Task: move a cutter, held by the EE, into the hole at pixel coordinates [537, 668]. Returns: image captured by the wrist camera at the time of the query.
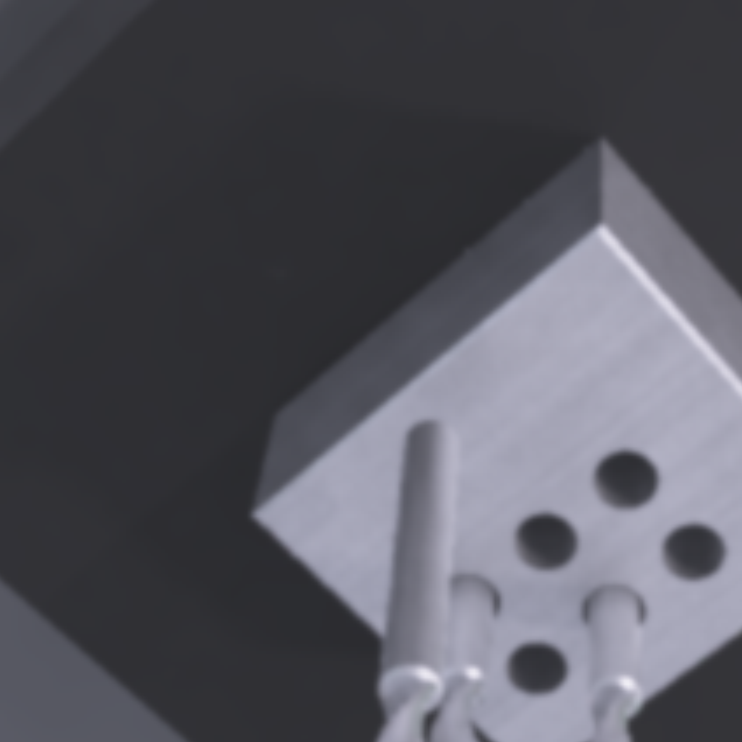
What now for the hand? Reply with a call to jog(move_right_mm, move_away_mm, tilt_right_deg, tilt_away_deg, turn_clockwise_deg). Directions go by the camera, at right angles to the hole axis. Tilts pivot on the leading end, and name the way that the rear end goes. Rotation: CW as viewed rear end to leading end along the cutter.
jog(9.5, 22.7, -1, -6, 0)

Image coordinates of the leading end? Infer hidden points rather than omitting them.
(431, 441)

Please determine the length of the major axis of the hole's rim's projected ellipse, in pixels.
62 px

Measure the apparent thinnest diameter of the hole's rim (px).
53 px

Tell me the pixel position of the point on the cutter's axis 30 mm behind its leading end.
(410, 692)

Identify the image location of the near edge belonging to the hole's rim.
(539, 641)

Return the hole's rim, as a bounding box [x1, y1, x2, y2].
[505, 641, 568, 695]

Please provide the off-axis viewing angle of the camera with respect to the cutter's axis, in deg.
32°

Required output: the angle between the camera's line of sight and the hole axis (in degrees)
32°

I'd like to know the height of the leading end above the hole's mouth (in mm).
6.2 mm

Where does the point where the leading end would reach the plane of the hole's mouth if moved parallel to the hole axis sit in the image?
(436, 403)

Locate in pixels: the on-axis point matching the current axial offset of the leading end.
(535, 710)
